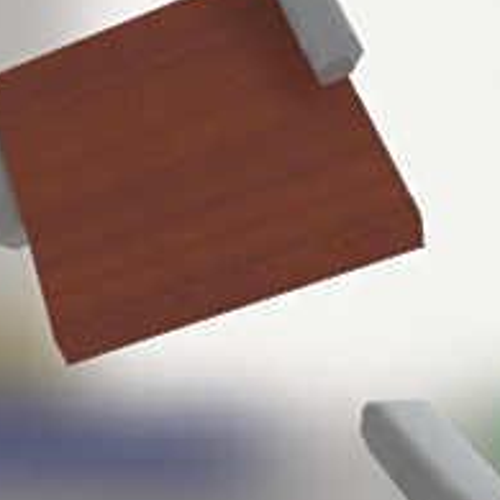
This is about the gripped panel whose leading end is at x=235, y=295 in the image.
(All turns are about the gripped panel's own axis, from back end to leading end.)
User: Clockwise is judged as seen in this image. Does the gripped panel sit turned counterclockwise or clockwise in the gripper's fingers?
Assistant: clockwise
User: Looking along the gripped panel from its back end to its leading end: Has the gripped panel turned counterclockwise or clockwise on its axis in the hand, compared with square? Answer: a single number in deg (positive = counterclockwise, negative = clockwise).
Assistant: 12
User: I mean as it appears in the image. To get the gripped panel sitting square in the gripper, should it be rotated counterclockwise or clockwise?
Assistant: counterclockwise
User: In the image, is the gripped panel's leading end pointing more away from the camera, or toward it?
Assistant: toward
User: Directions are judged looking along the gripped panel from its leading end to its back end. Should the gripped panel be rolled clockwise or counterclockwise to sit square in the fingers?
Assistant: counterclockwise
